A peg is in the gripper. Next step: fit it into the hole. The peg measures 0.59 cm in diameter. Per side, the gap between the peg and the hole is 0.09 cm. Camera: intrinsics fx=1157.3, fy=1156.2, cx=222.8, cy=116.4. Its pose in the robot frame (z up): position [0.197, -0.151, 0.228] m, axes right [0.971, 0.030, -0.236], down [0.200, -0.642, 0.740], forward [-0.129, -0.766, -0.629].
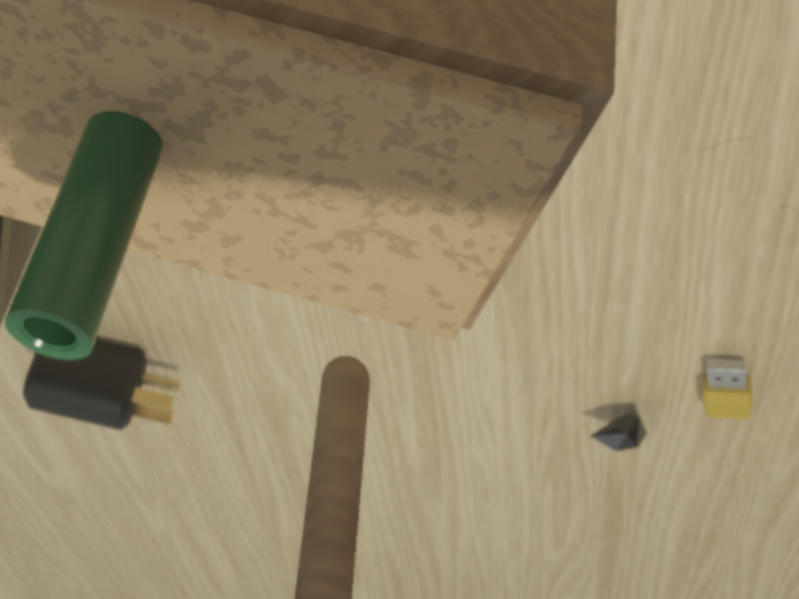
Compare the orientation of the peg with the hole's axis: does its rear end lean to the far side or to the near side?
Near side
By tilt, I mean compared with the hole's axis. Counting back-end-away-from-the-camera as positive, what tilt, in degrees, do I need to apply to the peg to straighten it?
10 degrees
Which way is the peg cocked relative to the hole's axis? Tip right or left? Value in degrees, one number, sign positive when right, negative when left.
-3
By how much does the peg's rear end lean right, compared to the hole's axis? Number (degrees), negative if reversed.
3
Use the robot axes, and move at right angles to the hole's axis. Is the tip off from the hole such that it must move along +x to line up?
No
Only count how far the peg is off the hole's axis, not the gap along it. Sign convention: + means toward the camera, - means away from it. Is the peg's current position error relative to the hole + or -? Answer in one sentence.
The error is +.
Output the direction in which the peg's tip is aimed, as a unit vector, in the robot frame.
[-0.07, -0.16, -0.98]
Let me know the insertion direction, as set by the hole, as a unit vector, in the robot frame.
[0.00, 0.00, -1.00]
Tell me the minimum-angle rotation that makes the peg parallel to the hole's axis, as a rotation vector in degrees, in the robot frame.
[9, -4, 0]
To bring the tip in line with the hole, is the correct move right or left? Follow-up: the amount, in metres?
Left, 0.038 m
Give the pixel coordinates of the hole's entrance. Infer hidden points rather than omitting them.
(48, 335)
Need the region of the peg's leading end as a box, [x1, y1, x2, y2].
[336, 354, 358, 368]
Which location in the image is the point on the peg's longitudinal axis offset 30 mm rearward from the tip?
(323, 592)
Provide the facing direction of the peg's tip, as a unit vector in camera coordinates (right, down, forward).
[0.16, -0.64, 0.75]
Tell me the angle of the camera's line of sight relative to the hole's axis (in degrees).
64 degrees
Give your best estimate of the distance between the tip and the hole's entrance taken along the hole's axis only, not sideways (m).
0.002 m
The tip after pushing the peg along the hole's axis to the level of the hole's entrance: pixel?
(350, 346)
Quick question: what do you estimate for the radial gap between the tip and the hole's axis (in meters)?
0.044 m
